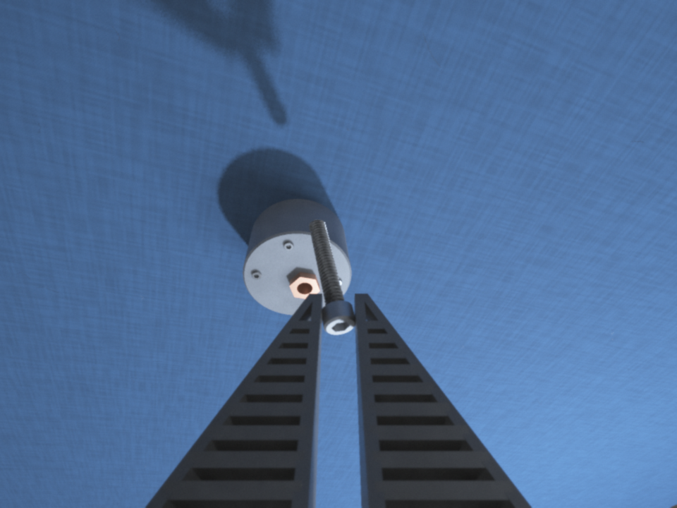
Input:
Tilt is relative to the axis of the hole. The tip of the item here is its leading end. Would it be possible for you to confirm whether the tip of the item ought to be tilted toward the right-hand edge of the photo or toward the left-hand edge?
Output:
It ought to be tilted toward the right-hand edge.
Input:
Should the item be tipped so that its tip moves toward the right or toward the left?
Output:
Its tip should move toward the right.
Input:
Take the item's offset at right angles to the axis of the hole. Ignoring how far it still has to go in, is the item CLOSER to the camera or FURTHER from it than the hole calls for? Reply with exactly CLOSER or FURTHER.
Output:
CLOSER
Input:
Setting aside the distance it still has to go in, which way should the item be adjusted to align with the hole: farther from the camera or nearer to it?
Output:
Farther
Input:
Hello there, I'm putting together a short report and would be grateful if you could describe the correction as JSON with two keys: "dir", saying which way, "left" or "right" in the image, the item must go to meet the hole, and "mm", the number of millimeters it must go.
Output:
{"dir": "left", "mm": 7}
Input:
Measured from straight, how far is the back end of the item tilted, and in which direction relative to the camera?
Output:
11.7°, away from the camera
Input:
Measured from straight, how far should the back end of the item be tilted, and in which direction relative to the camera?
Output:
11.7°, toward the camera
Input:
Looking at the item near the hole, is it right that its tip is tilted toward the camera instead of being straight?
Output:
Yes
